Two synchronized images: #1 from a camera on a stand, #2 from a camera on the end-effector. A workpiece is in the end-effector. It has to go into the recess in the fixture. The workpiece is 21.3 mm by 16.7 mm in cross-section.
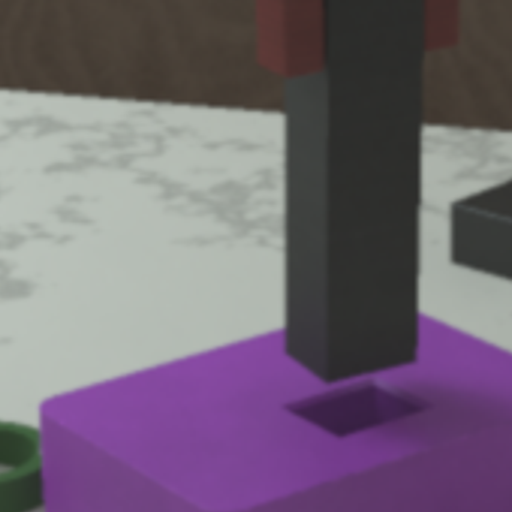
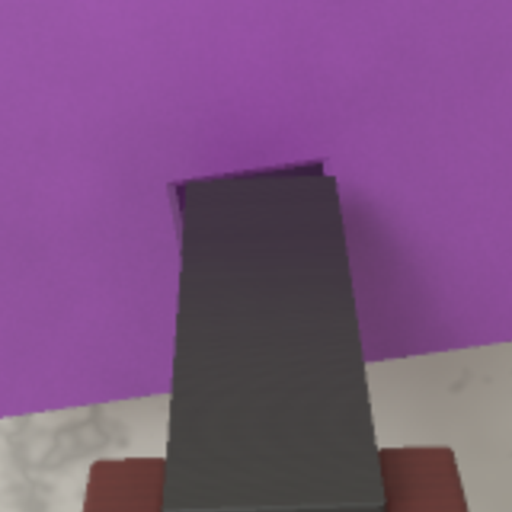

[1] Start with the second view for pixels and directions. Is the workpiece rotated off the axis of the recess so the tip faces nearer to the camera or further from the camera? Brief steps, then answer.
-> Tip at (263, 230)
50 mm back along its center line: (270, 410)
If it were straight, that would be at (269, 393)
The difference has a component of 17.2 px further from the camera
At about 7.7 px/mm, that's 17.2 / 7.7 = 2.2 mm
Its tail end leans asin(2.2 / 50) = 3° that way, so its tip points nearer to the camera
So: nearer

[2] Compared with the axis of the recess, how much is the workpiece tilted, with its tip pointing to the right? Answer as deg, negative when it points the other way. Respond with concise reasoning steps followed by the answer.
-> Tip at (263, 230)
50 mm back along its center line: (270, 410)
If it were straight, that would be at (269, 393)
The difference has a component of 0.3 px to the left
At about 8.66 px/mm, that's 0.3 / 8.66 = 0.0 mm
Its tail end leans asin(0.0 / 50) = 0° that way
So: 0

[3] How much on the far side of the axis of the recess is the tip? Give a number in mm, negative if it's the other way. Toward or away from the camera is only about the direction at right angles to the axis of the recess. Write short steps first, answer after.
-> The second view: tip at (263, 230), recess at (258, 231)
The first view: tip at (351, 358), recess at (357, 406)
Let g be the gap along the axis, d the offset away from the second view's camera, and s the offset to the right in the second view
s ≈ 0.8 mm
In the second view it looks -0.2 mm out along the axis: 0.38 g + 0.93 d = -0.2
In the first view it looks 9.7 mm out along the axis: 0.92 g - 0.35 d + 0.2 s = 9.7
Solving: g = 8.9 mm, d = -3.9 mm
So: -3.9

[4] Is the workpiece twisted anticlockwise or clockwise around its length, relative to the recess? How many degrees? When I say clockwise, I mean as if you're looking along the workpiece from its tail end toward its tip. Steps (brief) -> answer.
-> Across its tip, its midline runs from (190, 233) to (336, 227)
Matched to the recess, that would run from (191, 241) to (335, 219)
So it's rolled about 7° clockwise
So: clockwise, 7°
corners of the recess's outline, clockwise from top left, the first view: (287, 406), (374, 379), (428, 406), (340, 434)
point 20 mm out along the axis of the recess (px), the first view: (356, 315)
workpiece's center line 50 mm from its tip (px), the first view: (353, 127)
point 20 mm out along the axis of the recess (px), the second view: (259, 285)
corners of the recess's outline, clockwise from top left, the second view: (174, 188), (322, 165), (339, 273), (195, 295)
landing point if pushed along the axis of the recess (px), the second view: (262, 207)
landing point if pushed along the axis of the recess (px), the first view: (351, 399)
